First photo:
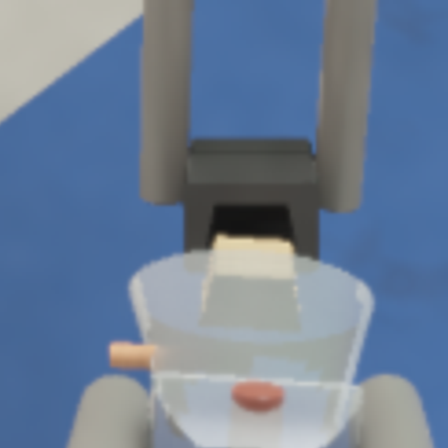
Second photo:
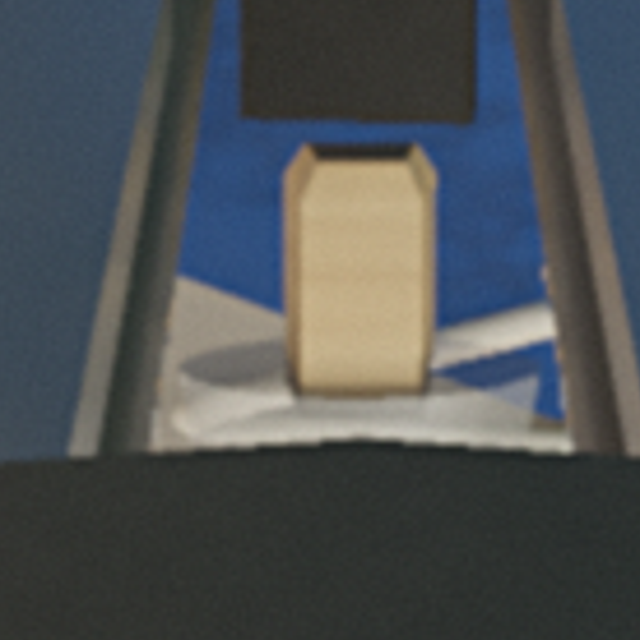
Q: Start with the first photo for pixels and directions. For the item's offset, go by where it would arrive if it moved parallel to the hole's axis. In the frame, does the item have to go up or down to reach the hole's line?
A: It has to go up in the frame.

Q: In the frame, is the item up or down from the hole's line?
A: It's down from the line in the frame.

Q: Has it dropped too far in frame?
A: Yes

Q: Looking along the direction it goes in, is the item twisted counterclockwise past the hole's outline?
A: No.

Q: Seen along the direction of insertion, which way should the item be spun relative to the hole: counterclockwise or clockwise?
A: It should be spun counterclockwise.

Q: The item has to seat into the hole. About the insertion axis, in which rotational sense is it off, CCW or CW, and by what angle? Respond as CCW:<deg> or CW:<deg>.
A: CW:4
